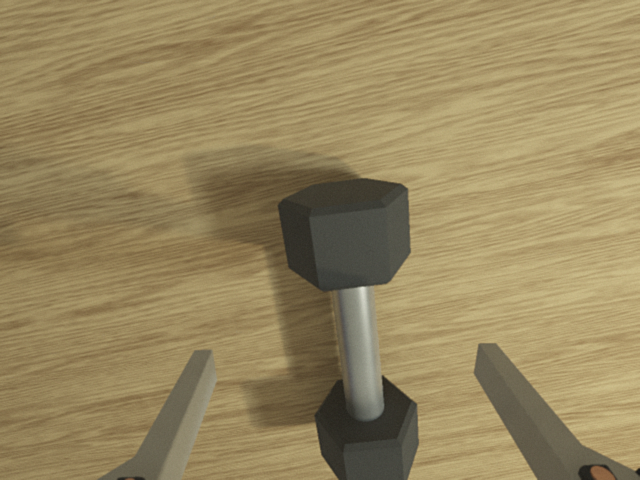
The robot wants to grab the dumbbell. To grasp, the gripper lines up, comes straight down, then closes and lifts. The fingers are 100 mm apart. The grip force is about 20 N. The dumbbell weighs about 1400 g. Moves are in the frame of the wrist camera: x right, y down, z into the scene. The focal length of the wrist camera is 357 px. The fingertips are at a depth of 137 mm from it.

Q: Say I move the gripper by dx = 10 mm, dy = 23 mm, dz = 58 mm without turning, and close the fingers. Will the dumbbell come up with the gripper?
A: No.

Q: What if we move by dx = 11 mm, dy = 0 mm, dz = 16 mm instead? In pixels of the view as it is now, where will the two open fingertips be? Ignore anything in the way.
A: (252, 352) and (486, 346)

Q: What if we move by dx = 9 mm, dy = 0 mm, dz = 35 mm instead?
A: (255, 340) and (463, 335)
